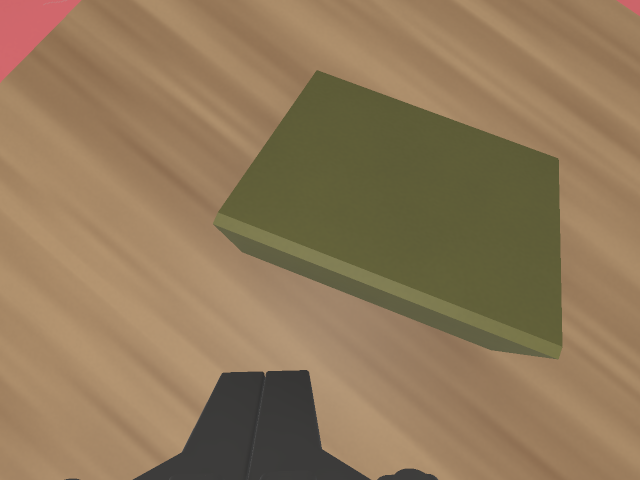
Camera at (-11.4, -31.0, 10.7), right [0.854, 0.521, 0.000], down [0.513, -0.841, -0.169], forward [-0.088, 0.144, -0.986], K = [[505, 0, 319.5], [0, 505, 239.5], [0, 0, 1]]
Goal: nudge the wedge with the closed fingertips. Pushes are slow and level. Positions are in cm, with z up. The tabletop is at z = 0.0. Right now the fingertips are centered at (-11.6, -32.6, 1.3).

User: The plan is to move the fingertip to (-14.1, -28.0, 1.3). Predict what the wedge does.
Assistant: It slides, and turns clockwise by about 45° (seen from above).
